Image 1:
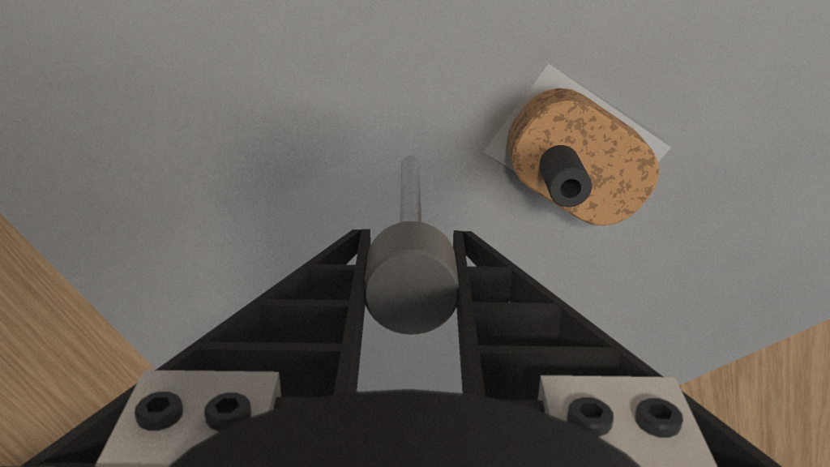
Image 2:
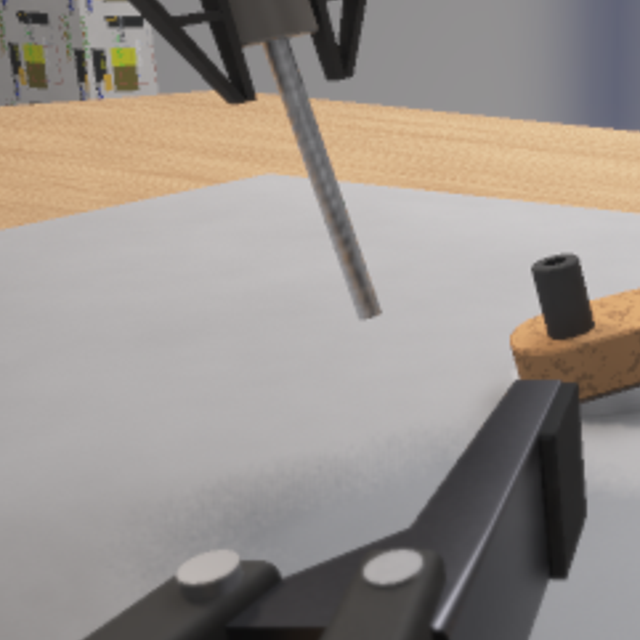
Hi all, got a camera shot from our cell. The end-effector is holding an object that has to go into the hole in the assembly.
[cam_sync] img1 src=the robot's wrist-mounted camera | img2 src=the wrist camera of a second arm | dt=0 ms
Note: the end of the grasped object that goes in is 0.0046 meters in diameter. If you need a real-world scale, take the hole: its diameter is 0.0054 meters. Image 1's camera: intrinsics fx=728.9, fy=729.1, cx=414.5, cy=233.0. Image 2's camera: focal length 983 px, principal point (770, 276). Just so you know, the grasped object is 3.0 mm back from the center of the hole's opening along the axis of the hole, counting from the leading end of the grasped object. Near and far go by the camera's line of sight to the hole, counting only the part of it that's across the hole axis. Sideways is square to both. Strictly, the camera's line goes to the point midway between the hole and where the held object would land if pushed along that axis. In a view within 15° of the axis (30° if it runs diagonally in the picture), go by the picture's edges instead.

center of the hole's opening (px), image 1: (570, 188)
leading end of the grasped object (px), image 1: (410, 164)
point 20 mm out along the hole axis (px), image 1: (587, 223)
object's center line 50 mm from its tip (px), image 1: (411, 249)
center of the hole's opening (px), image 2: (554, 261)
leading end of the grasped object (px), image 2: (370, 315)
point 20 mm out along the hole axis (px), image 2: (533, 175)
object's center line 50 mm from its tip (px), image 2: (283, 65)
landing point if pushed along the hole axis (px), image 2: (374, 329)
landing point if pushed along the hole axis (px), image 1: (410, 159)

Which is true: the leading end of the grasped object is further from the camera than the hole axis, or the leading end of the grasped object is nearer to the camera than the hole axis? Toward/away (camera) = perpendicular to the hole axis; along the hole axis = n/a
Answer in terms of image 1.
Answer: nearer

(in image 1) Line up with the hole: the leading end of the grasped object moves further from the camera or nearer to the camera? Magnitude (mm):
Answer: further, 18.3 mm

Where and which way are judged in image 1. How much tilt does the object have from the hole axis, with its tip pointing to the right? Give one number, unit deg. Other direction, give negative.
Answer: -1

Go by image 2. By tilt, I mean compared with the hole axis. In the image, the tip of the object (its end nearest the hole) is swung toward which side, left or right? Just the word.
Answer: right

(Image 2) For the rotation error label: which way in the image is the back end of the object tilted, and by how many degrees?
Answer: Left, 2°
